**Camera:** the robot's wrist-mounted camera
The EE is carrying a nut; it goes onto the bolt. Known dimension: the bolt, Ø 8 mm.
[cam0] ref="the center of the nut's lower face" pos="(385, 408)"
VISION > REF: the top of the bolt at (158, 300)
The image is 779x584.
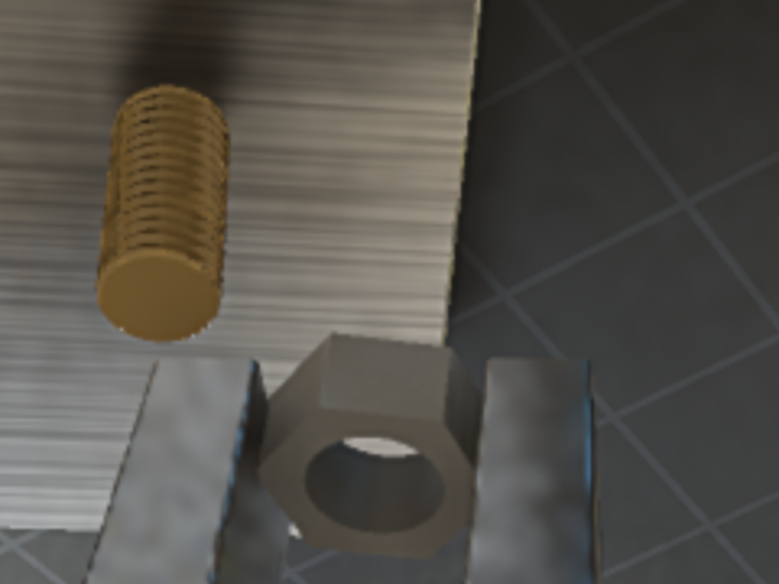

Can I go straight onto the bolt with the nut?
No. Swing the nut's rear end 6° right, pivoting on its leading end. Move the nut 0.0144 m left and 0.0029 m to the near side. Then push it straight on.
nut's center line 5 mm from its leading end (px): (377, 465)
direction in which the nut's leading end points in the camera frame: [0.00, -0.73, 0.68]
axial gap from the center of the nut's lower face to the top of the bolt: 0.0061 m
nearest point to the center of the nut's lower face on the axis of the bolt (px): (153, 366)
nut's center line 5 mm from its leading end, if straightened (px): (386, 464)
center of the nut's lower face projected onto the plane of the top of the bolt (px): (384, 343)
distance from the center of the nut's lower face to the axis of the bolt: 0.0147 m
